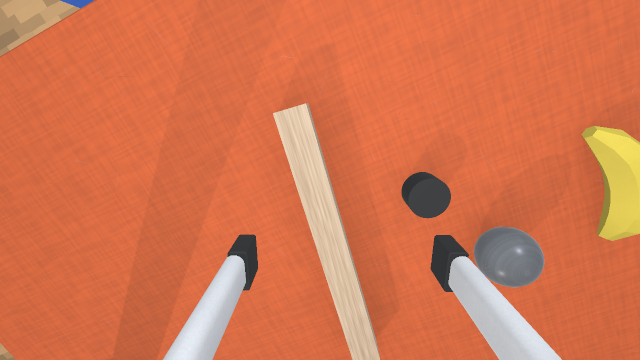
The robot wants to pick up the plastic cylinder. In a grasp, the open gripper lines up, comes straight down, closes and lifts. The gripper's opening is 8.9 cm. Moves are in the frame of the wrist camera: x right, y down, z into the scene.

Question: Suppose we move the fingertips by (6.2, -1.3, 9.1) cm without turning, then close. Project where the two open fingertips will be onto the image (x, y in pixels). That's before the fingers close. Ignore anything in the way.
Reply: (355, 208) and (462, 208)

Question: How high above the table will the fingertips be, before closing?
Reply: 0.5 cm

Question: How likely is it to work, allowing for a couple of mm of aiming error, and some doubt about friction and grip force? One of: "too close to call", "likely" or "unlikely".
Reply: too close to call
